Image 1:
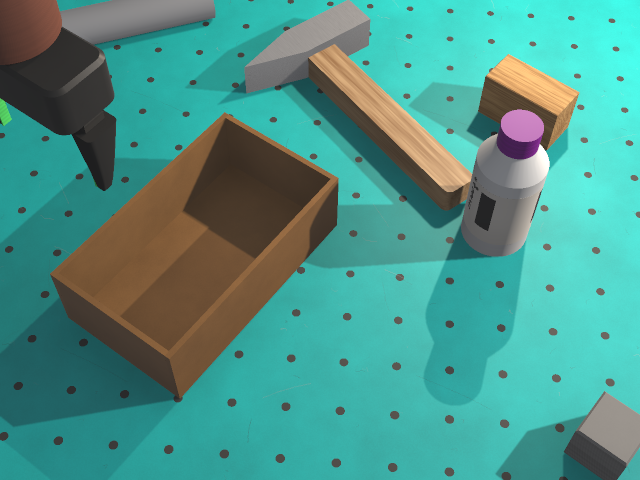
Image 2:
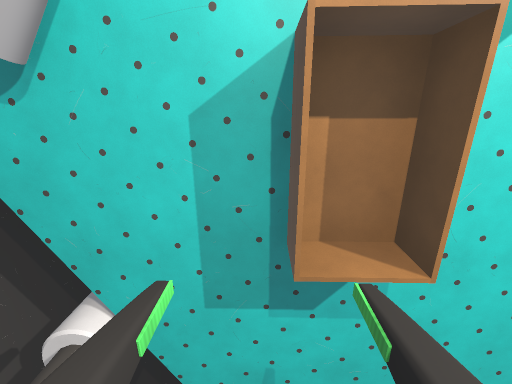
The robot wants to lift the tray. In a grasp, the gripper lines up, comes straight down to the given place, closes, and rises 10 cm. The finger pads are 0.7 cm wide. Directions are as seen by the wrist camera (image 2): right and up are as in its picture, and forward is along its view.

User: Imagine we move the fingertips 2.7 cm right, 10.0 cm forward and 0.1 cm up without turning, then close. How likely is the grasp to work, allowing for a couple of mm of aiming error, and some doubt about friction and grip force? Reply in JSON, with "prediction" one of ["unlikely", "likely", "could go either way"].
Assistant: {"prediction": "likely"}

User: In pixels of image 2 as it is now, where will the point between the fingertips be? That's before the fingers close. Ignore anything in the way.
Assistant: (290, 241)

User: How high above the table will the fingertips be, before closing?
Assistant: 2.3 cm

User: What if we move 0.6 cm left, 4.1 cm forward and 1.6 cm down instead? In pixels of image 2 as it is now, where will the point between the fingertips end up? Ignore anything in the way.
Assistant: (250, 287)

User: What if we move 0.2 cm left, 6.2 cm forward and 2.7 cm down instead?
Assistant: (257, 291)

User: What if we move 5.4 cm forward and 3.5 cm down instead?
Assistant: (260, 308)

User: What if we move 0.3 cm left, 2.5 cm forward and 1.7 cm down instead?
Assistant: (256, 300)

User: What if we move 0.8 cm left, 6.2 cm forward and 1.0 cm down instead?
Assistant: (249, 267)

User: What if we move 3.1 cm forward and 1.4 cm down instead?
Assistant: (261, 291)

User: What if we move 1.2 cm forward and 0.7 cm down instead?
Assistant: (261, 292)

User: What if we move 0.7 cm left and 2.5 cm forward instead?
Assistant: (248, 269)
